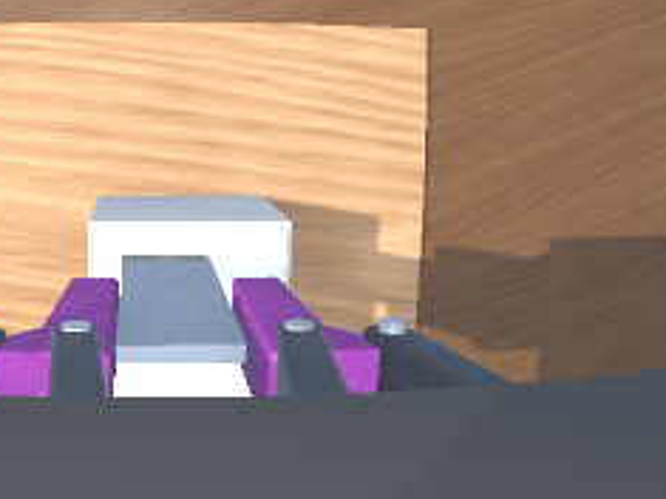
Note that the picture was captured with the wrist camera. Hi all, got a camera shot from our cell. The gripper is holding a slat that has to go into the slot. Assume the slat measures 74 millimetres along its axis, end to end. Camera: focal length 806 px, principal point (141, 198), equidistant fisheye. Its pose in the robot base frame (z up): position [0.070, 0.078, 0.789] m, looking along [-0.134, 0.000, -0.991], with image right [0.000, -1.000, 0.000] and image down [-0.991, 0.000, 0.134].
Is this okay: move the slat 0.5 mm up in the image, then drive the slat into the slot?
Yes. It's already straight, so go ahead.
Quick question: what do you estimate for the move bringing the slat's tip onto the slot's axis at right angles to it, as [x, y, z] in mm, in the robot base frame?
[0.5, 0.2, 0.0]
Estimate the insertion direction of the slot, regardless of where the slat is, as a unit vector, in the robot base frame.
[0.00, 0.00, -1.00]
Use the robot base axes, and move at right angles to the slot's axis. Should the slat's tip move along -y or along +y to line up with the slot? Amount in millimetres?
0.2 mm +y
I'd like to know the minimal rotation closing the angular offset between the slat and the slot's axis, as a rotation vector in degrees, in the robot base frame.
[0, 0, 0]
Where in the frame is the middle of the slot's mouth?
(165, 262)
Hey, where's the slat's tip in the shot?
(166, 266)
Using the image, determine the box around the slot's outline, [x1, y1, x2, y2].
[120, 254, 211, 271]
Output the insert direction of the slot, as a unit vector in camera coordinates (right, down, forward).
[0.00, -0.13, 0.99]
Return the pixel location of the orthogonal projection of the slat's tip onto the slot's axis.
(166, 264)
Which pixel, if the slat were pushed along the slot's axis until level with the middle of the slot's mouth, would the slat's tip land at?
(166, 264)
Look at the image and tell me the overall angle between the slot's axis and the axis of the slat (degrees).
0
